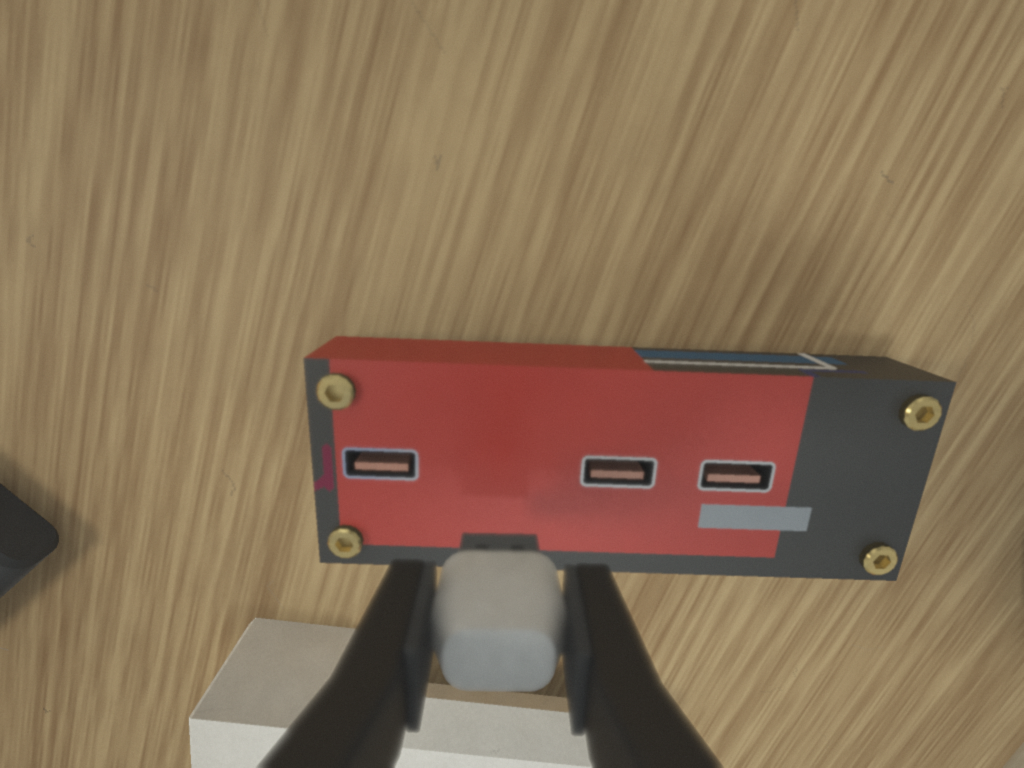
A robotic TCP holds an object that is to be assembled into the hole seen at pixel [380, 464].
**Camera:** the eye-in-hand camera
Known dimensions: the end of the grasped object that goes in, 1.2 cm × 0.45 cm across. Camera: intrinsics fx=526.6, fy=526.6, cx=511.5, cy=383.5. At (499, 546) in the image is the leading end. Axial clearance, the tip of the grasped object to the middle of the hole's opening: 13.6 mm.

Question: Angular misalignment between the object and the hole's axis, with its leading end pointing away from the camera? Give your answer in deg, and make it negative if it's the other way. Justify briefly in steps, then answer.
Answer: Leading end at (499, 546)
20 mm back along its center line: (499, 613)
If it were straight, that would be at (496, 641)
The difference has a component of 26.4 px closer to the camera
At about 6.76 px/mm, that's 26.4 / 6.76 = 3.9 mm
Its tail end leans asin(3.9 / 20) = 11° that way, so its leading end points farther from the camera
Final answer: 11

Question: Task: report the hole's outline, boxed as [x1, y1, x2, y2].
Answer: [344, 449, 415, 477]

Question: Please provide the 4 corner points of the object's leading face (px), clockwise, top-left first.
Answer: (461, 532), (537, 533), (536, 560), (461, 559)

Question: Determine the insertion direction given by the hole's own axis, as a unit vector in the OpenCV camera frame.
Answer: [0.00, -0.30, 0.96]

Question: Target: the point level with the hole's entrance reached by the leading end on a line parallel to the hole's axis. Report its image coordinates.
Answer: (500, 502)
